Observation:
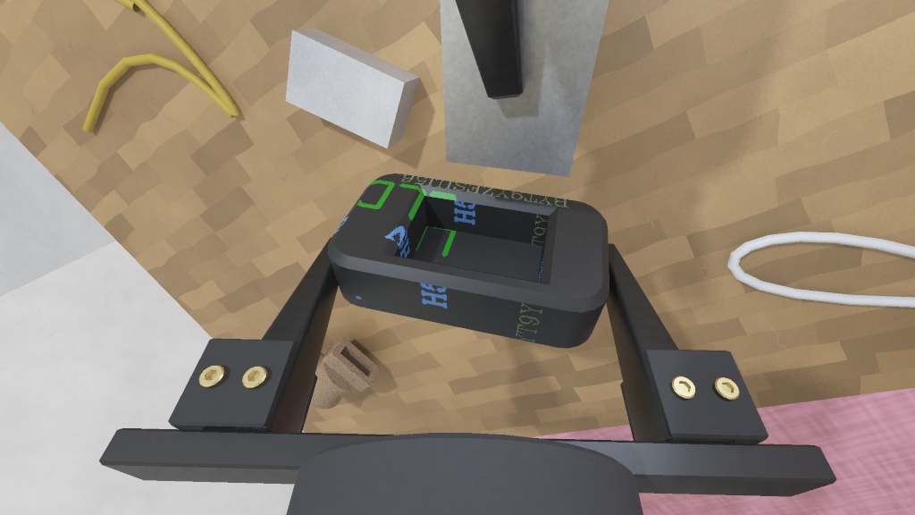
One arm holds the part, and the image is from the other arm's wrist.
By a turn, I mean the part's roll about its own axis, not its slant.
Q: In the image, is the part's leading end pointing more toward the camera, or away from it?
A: away
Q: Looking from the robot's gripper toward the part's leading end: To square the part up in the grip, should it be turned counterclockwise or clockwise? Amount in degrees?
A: 3° clockwise
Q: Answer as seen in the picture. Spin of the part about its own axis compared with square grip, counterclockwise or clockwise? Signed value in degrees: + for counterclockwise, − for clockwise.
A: 3
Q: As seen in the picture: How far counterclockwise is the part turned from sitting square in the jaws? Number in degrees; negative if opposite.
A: 3
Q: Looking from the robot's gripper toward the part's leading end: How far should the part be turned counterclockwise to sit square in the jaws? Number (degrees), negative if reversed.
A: -3
